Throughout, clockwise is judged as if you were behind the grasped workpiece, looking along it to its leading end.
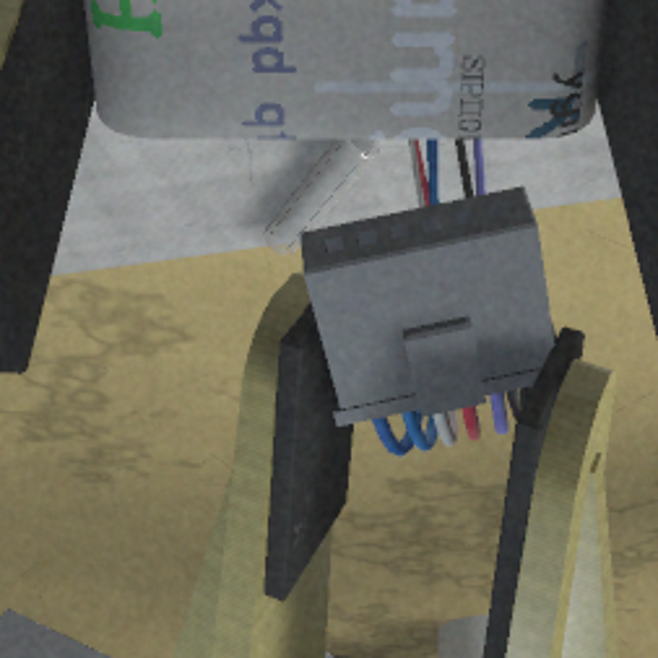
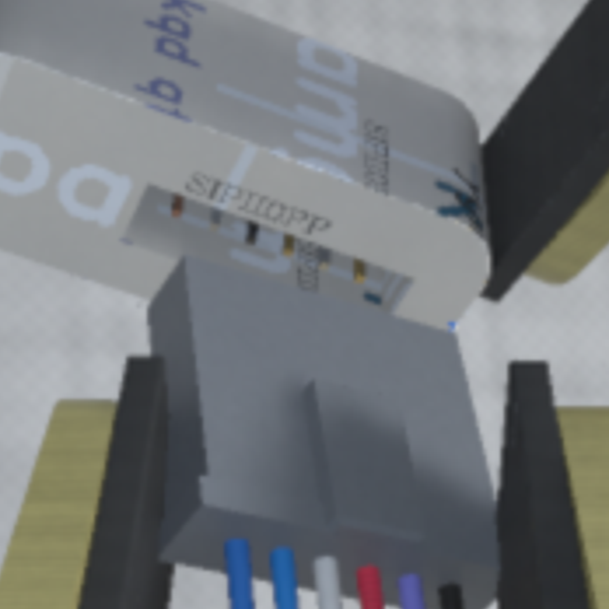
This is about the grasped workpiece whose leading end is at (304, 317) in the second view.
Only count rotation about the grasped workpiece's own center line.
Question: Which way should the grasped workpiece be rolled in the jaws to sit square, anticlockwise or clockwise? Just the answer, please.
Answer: anticlockwise
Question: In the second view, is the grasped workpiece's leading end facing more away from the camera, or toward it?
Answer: away
